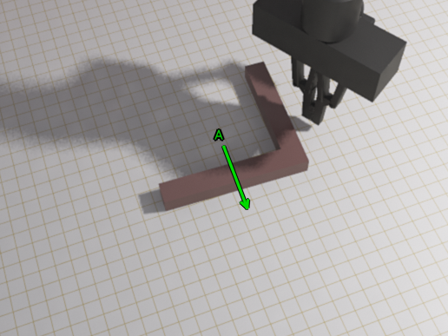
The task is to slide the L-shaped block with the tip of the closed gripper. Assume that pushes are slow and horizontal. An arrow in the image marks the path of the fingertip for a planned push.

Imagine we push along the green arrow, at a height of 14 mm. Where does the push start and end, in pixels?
From [223, 146] to [247, 207]

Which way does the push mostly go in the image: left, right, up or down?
down

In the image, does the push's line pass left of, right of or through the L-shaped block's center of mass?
Left of it

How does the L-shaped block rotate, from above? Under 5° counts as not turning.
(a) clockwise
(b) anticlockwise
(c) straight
b
